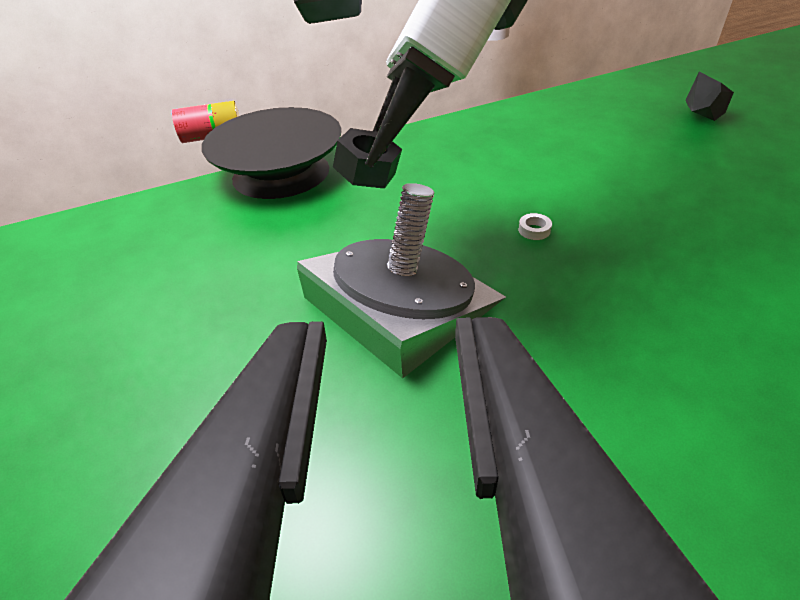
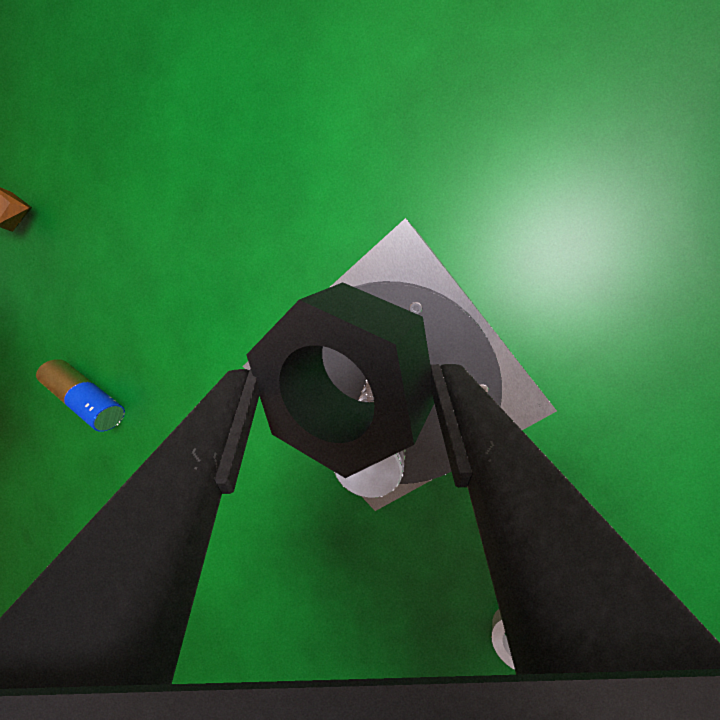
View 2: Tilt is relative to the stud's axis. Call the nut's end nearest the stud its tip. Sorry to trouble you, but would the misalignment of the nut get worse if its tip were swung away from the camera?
No

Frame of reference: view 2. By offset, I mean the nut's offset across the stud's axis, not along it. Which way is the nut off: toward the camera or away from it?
Toward the camera, 31.4 mm.

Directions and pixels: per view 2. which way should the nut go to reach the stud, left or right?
right

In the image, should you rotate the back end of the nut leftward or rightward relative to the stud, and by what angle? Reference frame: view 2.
Rightward, 12°

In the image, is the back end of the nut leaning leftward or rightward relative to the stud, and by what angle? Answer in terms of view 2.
Leftward, 12°
